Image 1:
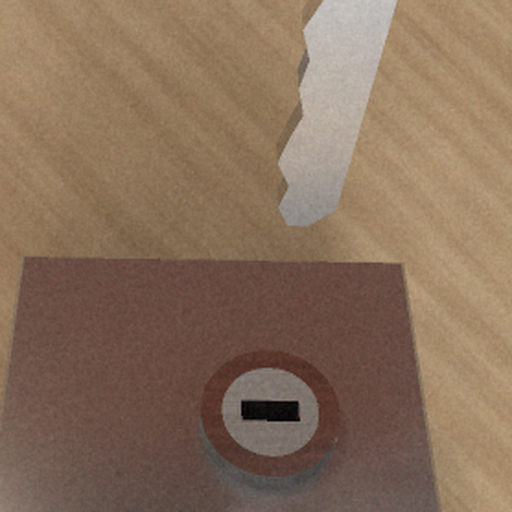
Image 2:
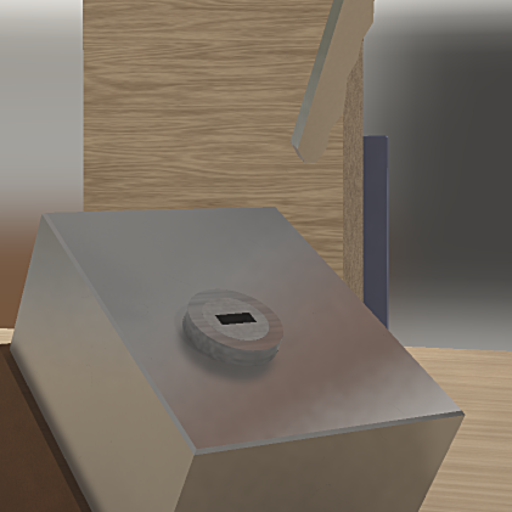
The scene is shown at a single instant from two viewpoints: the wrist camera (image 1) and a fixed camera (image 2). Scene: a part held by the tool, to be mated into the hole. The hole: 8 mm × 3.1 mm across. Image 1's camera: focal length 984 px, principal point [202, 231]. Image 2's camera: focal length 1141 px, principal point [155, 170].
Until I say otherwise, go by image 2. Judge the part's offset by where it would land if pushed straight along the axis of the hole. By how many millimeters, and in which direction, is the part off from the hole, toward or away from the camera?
2.8 mm toward the camera

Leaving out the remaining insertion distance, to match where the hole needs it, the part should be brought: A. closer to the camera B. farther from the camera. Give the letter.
B

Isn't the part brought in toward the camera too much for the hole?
Yes

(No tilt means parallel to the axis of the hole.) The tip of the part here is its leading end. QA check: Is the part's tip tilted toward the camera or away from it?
The tip is tilted 2.2° away from the camera.

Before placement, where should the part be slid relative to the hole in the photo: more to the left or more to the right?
It should be slid more to the left.

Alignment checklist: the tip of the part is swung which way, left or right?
right
